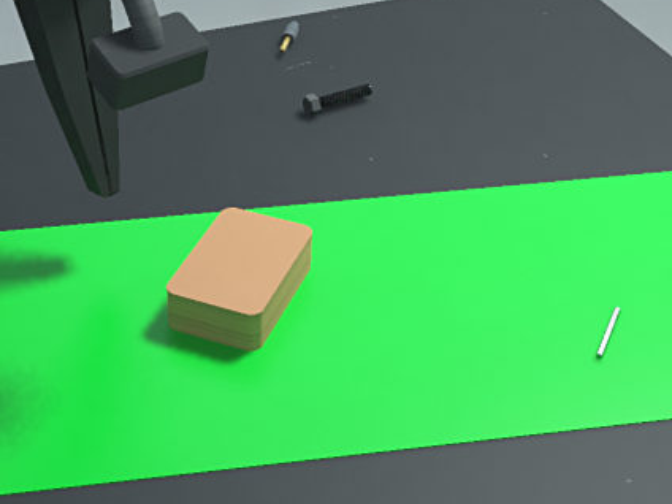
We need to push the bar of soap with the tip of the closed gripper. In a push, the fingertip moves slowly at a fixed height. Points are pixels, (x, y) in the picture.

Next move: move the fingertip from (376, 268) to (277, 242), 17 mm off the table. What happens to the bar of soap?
It slides, and turns counterclockwise by about 25° (seen from above).
